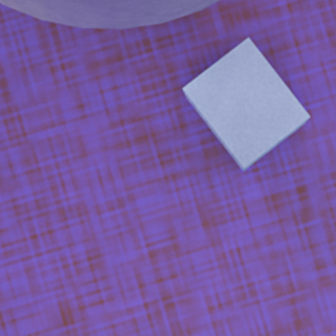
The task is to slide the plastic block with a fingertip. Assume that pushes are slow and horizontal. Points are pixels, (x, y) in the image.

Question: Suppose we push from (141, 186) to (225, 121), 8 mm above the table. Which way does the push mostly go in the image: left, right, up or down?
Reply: right

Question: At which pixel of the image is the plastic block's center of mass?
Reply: (245, 107)

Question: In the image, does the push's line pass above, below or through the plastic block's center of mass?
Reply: Through it

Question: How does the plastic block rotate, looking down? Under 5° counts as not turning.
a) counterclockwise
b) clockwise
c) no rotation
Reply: c
